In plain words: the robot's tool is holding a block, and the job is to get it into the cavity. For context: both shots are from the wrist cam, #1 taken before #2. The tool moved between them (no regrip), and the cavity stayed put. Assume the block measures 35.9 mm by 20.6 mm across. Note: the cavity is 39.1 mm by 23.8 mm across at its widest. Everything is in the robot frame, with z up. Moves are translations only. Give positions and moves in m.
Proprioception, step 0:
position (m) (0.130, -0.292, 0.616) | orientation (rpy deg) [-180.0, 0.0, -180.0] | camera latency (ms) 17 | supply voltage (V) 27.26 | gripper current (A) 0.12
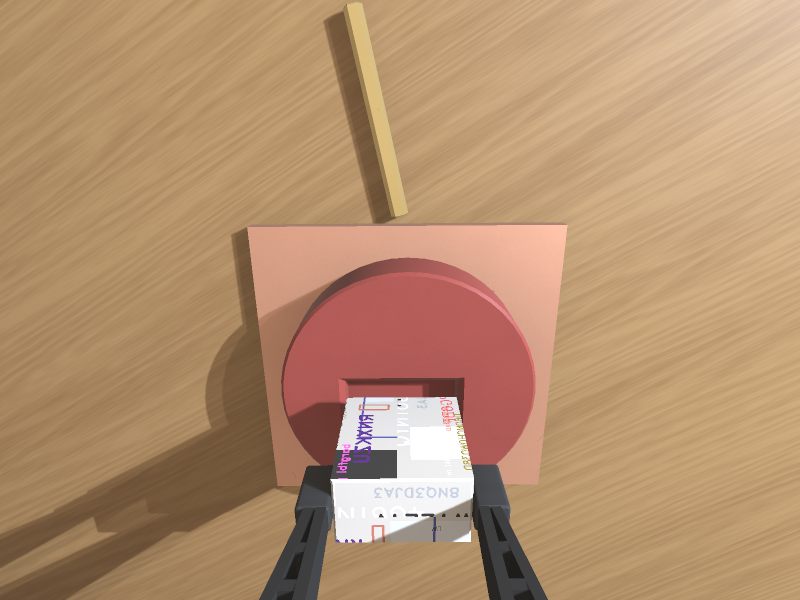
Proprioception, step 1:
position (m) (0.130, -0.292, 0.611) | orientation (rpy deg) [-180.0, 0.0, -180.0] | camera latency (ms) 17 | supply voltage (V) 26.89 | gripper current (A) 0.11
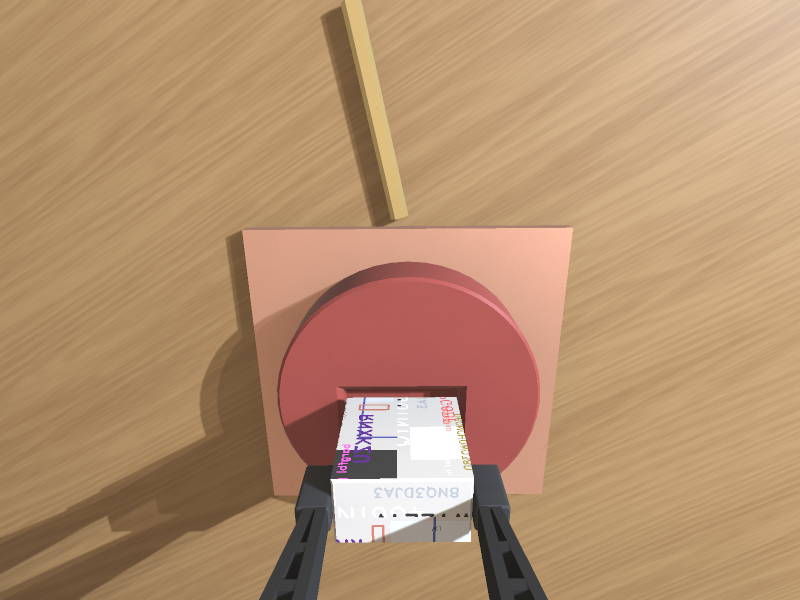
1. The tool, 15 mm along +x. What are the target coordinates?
(0.145, -0.292, 0.611)
